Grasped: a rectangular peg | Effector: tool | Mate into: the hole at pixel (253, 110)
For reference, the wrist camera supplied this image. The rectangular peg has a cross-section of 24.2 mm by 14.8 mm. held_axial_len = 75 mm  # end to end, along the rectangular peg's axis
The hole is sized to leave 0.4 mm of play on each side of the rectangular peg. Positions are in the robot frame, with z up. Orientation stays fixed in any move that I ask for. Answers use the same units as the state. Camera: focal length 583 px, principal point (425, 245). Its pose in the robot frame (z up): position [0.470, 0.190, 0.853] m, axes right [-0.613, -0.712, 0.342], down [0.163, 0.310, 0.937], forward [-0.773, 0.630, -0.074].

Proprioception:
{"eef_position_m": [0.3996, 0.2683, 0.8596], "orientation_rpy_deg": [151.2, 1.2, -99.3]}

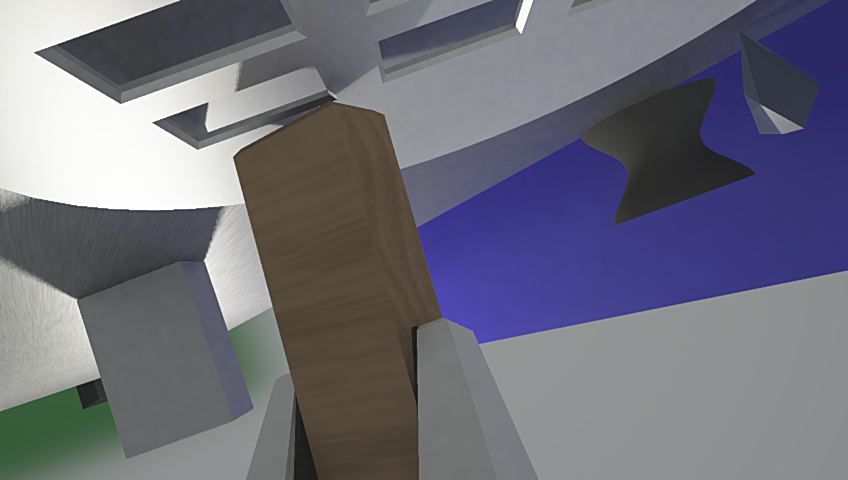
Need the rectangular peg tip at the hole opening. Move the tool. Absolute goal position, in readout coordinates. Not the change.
[0.4102, 0.2678, 0.8562]
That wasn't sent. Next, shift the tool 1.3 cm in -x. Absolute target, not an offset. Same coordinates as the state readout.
[0.3866, 0.2683, 0.8596]
